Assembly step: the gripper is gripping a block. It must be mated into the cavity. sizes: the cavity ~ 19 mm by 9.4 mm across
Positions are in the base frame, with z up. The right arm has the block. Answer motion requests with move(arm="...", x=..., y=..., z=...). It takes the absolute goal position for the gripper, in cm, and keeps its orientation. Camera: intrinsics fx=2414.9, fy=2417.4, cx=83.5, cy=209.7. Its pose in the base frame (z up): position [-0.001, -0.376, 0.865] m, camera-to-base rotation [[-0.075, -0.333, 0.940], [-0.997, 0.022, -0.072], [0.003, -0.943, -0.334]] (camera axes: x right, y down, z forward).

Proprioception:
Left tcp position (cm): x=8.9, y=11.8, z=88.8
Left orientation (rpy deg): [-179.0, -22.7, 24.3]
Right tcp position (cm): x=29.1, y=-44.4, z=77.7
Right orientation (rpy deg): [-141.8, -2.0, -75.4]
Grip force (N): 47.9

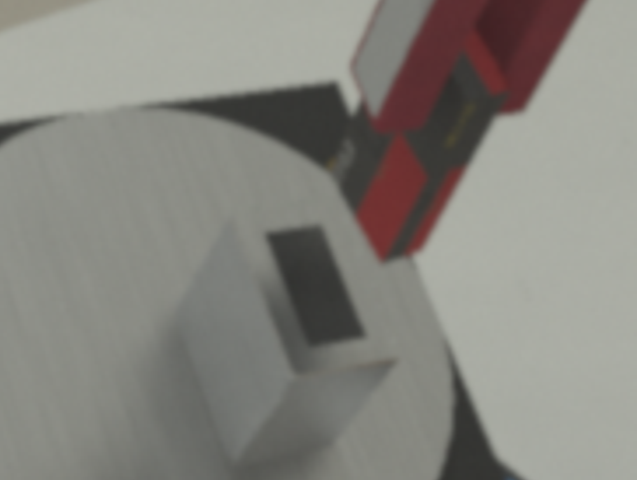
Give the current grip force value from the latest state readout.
47.9 N
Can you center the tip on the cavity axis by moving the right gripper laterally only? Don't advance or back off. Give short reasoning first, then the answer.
Now at x=29.1, y=-44.4, z=77.7
Move by x=-0.2, y=0.3, z=-0.1
x: 29.1 - 0.2 = 28.9
y: -44.4 + 0.3 = -44.1
z: 77.7 - 0.1 = 77.6
Answer: move(arm="right", x=28.9, y=-44.1, z=77.6)
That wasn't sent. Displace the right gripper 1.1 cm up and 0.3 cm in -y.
move(arm="right", x=29.1, y=-44.7, z=78.8)
